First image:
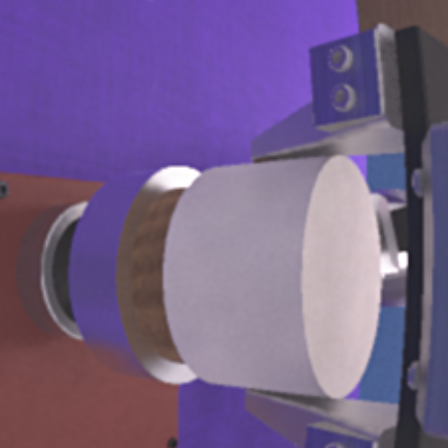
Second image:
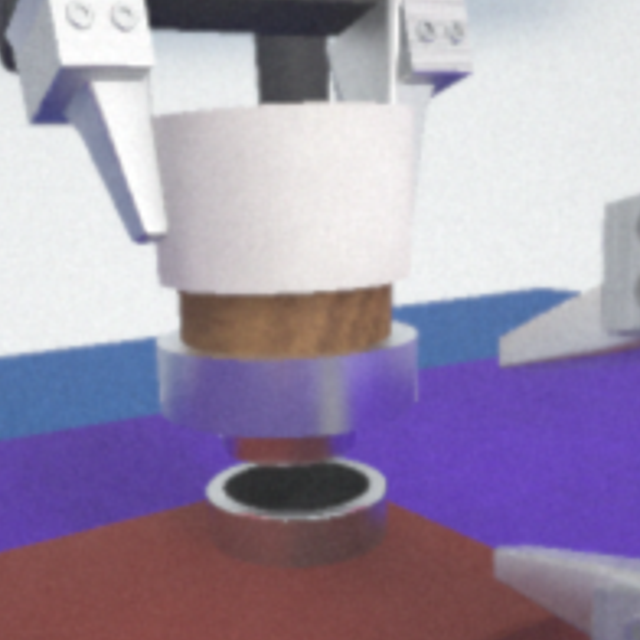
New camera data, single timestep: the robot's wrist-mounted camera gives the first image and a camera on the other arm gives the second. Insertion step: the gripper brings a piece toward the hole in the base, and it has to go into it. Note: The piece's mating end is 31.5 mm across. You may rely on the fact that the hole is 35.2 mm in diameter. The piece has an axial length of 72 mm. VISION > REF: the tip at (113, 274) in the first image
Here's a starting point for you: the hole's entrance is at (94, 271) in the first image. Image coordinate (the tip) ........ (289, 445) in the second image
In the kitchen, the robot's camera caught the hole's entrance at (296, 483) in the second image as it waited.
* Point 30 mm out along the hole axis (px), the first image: (173, 272)
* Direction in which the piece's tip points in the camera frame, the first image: [-0.72, -0.01, 0.69]
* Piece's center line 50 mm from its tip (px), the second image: (282, 224)
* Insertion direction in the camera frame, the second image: [0.05, 0.95, 0.32]
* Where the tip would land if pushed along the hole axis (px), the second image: (290, 482)
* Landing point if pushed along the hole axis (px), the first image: (91, 273)
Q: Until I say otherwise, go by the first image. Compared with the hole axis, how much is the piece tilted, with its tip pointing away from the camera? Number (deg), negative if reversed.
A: 0
